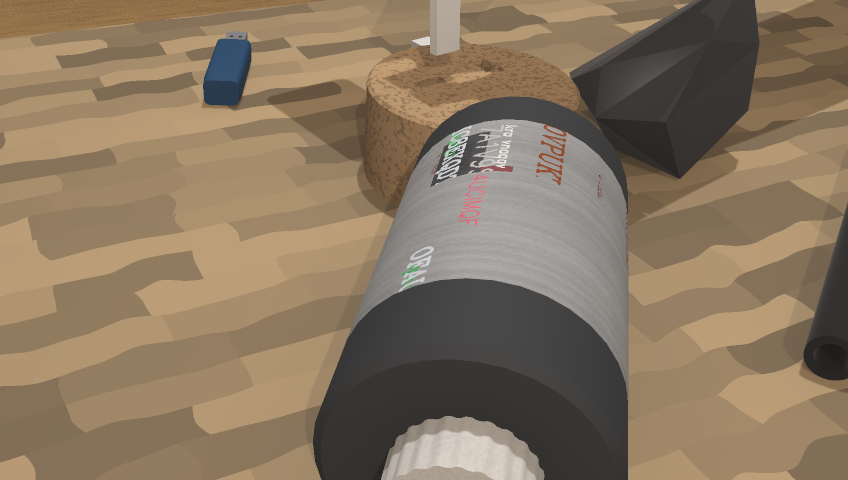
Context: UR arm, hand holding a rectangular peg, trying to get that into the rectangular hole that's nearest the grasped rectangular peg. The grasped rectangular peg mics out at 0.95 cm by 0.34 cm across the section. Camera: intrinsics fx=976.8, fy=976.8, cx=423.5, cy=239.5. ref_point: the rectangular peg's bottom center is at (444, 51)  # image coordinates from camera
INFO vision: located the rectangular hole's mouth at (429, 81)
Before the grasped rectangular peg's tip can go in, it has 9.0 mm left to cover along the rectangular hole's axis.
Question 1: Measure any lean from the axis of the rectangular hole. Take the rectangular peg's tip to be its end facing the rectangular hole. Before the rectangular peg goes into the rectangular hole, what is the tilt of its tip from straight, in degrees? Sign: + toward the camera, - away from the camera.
+4°

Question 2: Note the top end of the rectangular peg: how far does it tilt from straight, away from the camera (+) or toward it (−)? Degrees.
4°

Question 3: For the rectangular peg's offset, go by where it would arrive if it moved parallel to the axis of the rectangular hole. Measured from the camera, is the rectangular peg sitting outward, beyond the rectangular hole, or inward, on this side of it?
Outward

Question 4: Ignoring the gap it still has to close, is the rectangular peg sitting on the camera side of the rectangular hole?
No

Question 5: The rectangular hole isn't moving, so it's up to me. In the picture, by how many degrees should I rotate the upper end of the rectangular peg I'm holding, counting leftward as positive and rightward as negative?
-4°

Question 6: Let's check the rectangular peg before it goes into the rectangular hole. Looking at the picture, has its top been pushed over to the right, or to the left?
Left
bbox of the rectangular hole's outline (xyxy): [411, 75, 447, 87]
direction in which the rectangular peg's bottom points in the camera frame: [0.00, 0.88, 0.48]
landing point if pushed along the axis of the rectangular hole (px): (442, 77)
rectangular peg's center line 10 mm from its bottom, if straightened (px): (447, 21)
